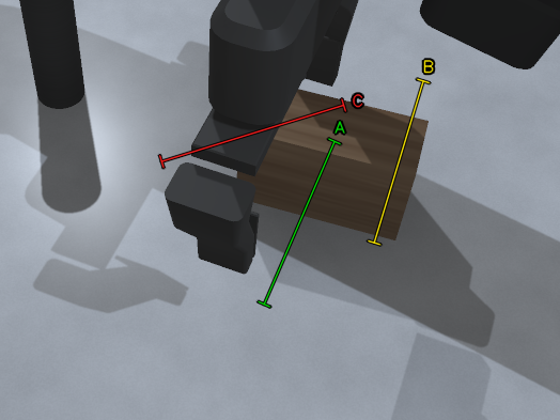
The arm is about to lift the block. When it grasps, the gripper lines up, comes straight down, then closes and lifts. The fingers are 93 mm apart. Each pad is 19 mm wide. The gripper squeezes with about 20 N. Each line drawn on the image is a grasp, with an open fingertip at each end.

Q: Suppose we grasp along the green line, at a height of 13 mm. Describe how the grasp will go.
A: It's held firmly, and lifts cleanly.
